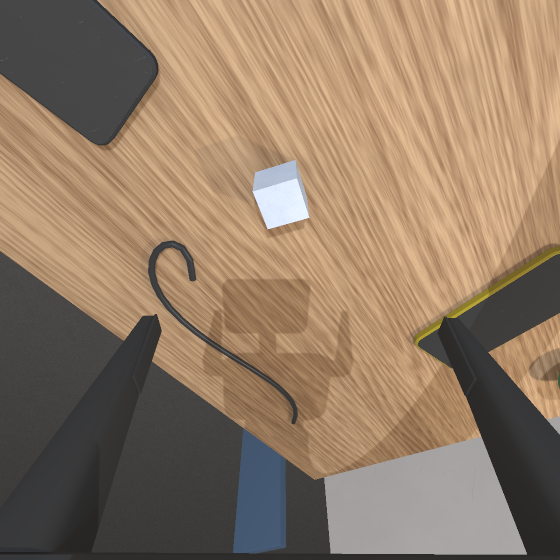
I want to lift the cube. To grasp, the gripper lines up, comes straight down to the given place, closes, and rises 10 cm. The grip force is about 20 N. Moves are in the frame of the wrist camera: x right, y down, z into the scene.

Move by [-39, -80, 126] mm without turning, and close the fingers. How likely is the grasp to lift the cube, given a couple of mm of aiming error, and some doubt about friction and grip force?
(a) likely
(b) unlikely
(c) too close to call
c

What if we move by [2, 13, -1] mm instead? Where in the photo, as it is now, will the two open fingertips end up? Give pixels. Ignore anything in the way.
[164, 357] and [446, 359]

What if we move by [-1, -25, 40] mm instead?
[184, 259] and [401, 261]

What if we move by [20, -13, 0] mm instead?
[215, 287] and [496, 289]

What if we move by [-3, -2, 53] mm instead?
[187, 306] and [388, 307]

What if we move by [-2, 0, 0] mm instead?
[153, 322] and [434, 324]

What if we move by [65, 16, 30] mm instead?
[328, 350] and [557, 352]

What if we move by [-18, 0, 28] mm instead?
[139, 315] and [372, 316]
